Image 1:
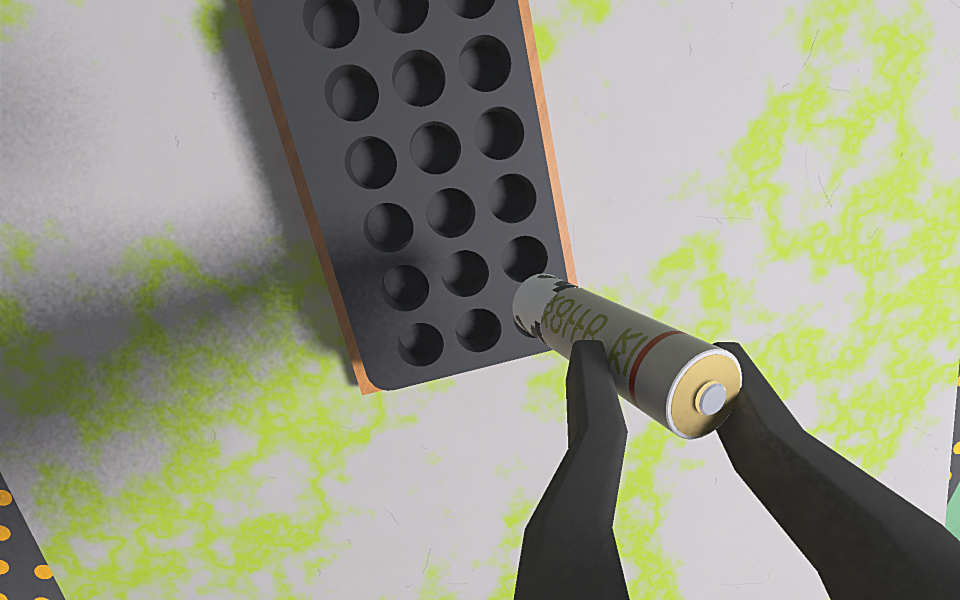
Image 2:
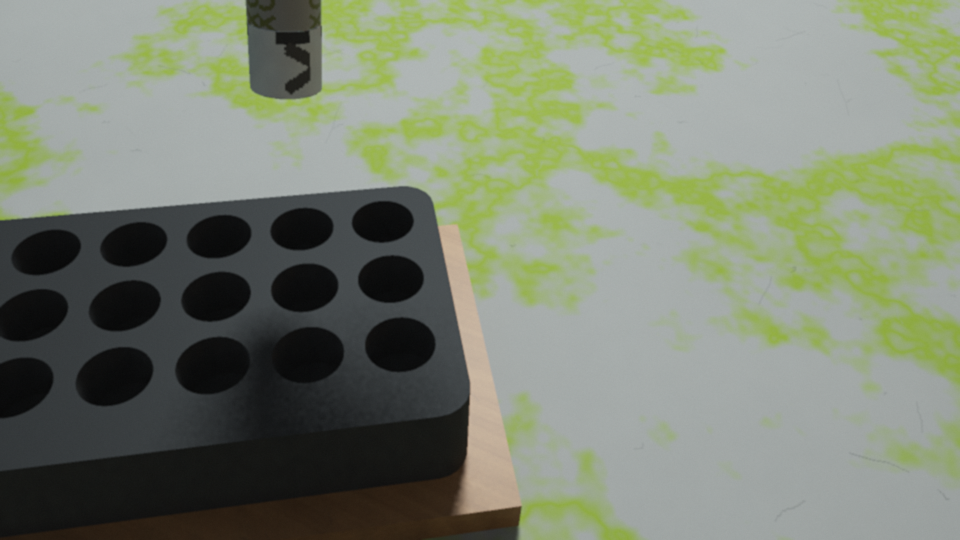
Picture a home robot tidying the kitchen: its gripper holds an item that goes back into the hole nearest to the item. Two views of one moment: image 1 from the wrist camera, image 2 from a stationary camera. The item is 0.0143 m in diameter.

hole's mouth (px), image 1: [524, 259]
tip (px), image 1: [539, 302]
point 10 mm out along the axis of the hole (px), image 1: [531, 265]
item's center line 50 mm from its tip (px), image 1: [707, 396]
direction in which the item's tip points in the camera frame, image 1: [-0.38, -0.26, 0.89]
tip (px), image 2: [286, 88]
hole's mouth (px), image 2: [302, 228]
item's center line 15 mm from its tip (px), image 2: [284, 14]
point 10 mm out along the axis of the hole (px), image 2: [297, 197]
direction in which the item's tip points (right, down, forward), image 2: [-0.08, 0.87, 0.49]
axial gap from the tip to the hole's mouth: 44 mm
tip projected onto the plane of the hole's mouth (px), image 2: [309, 244]
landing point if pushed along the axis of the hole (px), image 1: [508, 267]
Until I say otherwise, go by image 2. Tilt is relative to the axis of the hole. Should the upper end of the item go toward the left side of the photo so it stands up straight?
Yes
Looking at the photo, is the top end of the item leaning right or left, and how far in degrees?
Right, 6°
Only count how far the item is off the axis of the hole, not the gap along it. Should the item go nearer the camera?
No
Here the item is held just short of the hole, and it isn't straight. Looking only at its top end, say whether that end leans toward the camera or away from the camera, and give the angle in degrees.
Away from the camera, 15°
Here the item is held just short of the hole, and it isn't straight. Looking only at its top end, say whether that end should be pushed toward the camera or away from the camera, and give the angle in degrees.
Toward the camera, 15°
